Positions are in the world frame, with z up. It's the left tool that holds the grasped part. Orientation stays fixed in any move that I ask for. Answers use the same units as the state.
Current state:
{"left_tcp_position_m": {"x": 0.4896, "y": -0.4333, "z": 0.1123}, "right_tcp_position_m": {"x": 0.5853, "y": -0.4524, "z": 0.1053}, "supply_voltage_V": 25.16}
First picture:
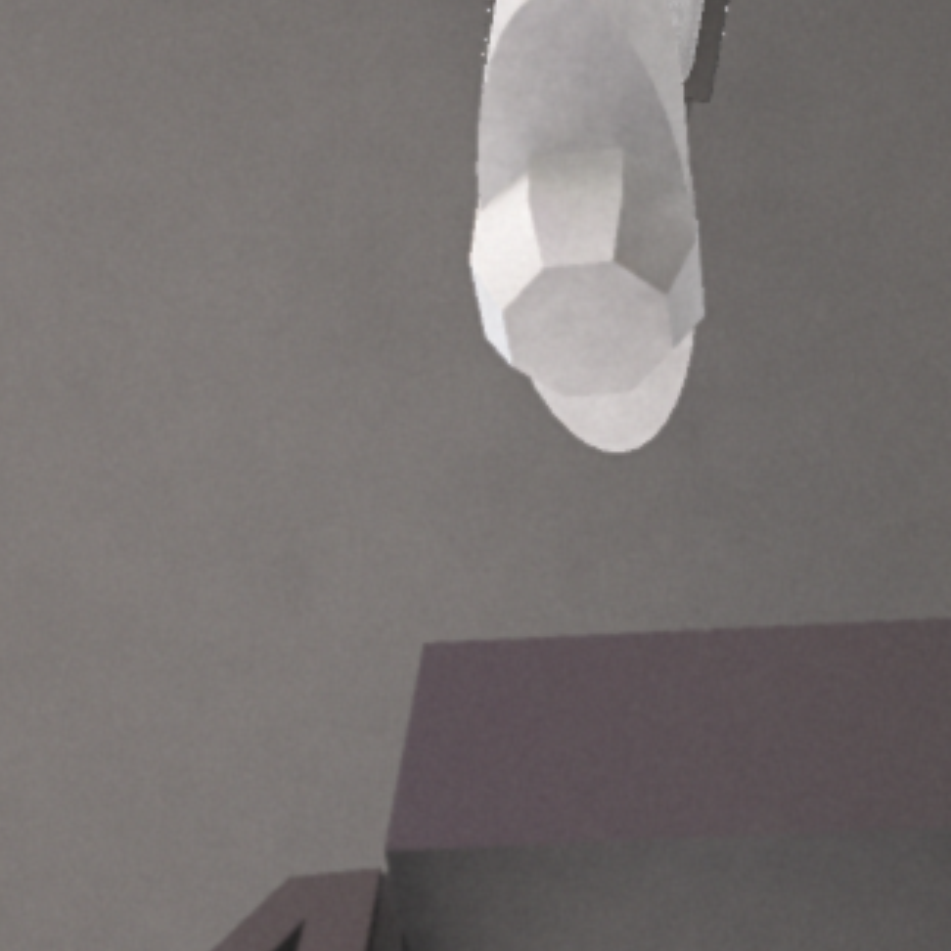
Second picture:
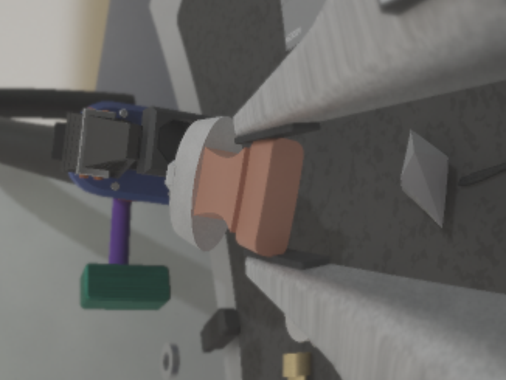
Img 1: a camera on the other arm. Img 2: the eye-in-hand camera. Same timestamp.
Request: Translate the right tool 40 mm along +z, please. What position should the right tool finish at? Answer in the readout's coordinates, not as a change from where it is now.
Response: {"x": 0.5853, "y": -0.4524, "z": 0.1453}
